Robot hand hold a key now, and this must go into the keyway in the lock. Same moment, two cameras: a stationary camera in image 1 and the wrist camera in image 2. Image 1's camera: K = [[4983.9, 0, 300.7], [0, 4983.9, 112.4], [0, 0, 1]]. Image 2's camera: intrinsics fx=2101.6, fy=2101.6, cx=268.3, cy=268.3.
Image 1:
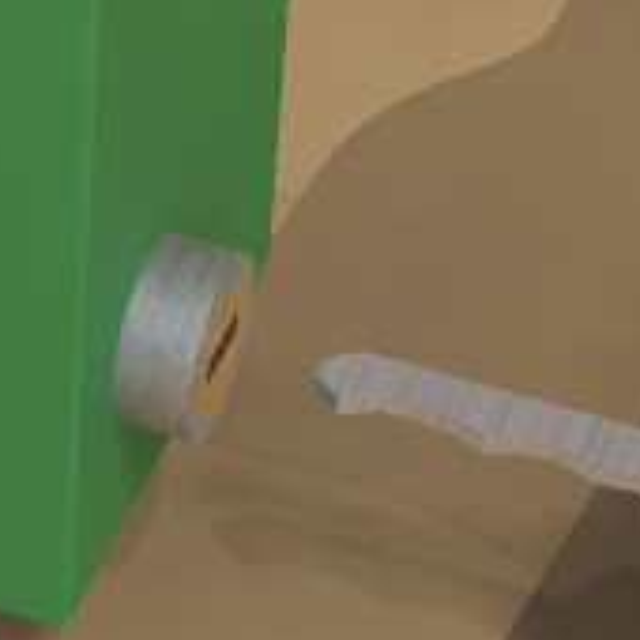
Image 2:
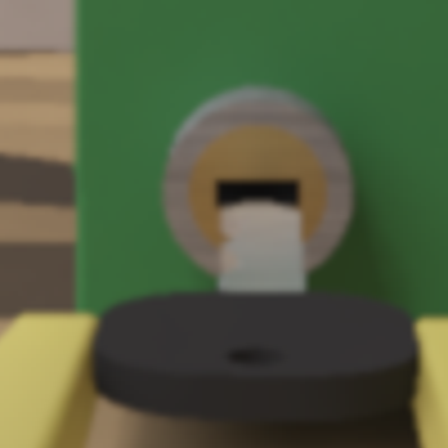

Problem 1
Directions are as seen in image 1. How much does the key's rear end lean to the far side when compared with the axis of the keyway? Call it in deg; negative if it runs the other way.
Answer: 0
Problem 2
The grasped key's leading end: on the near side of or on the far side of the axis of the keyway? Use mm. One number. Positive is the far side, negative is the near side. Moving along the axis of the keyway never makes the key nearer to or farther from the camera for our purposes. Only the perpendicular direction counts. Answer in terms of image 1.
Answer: 0
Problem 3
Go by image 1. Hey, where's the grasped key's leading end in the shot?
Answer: [318, 375]
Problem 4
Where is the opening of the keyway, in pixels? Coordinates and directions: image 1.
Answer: [221, 348]
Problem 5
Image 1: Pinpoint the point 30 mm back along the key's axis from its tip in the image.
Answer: [633, 462]
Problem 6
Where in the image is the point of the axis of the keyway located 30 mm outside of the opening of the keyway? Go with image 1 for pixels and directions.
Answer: [534, 434]
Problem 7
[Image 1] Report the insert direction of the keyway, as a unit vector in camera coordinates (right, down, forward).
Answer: [-0.94, -0.25, 0.22]
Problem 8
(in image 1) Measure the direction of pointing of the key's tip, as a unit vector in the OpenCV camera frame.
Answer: [-0.94, -0.25, 0.22]
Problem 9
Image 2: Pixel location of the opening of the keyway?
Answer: [257, 193]
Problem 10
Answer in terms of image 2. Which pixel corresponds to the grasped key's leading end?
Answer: [258, 215]
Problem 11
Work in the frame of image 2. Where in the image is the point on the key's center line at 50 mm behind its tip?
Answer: [256, 371]
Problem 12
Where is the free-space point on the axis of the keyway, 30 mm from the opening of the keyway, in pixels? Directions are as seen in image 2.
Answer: [257, 267]
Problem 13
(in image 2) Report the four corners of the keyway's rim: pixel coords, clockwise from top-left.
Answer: [216, 178], [300, 179], [299, 208], [215, 207]
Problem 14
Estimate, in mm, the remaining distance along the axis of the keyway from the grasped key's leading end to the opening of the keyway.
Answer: 9 mm
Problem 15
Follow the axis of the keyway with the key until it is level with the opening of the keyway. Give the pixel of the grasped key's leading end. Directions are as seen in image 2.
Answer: [258, 194]
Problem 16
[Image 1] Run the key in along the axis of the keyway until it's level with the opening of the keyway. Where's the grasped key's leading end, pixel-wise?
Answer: [222, 348]
